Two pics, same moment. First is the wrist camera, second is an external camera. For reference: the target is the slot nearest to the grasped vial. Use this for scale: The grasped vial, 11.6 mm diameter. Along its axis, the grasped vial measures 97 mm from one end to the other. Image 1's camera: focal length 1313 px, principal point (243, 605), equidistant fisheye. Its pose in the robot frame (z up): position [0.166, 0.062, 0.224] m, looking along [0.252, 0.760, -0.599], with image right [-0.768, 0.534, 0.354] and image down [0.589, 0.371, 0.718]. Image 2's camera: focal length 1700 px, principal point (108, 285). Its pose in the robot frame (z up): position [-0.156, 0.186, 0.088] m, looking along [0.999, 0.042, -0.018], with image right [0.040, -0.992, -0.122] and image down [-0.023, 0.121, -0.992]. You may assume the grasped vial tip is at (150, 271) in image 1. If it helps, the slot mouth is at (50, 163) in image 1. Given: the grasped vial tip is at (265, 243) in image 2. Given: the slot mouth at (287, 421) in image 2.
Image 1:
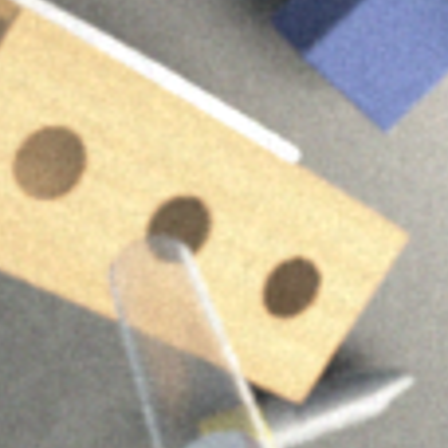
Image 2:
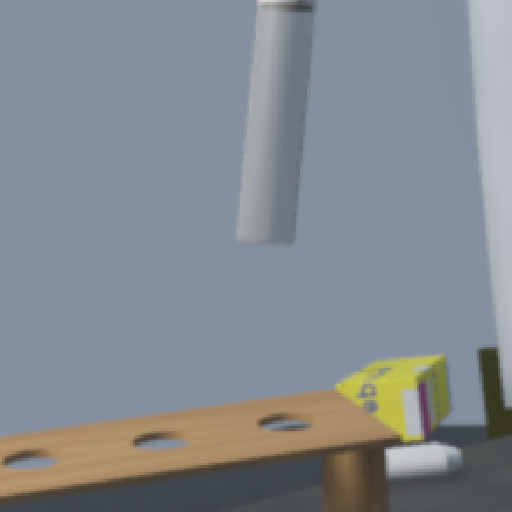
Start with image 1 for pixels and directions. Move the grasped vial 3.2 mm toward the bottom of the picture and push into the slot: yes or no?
No. That move goes the wrong way. Swing the grasped vial's rear end 16° to the right, pivoting on its tip. Move the grasped vial 3.2 mm toward the top of the picture. Then push it straight in.
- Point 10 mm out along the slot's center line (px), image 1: (74, 183)
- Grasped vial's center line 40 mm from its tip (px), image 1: (207, 433)
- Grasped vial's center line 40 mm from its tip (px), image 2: (283, 48)
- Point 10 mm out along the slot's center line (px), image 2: (284, 375)
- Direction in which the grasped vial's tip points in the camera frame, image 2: [-0.09, 1.00, 0.00]
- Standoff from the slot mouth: 37.5 mm
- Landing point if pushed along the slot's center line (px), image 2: (275, 419)
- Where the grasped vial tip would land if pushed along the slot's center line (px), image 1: (50, 182)

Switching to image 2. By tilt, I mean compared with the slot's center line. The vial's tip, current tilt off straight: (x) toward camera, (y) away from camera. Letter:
x
